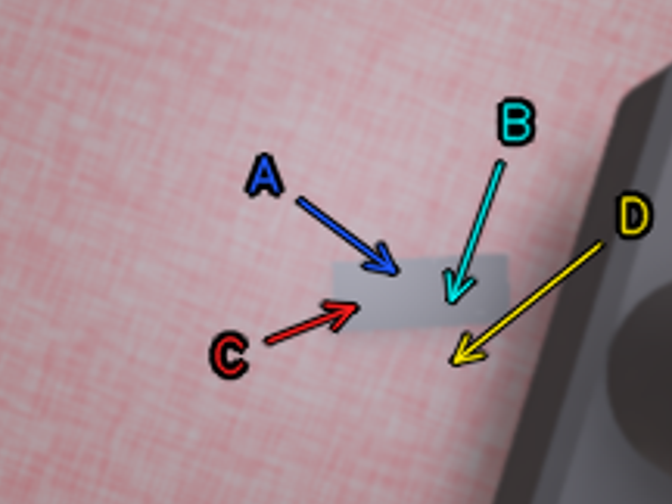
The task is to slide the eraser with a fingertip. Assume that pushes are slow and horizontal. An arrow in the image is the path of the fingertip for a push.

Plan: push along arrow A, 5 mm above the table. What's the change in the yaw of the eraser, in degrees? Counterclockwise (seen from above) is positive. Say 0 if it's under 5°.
22
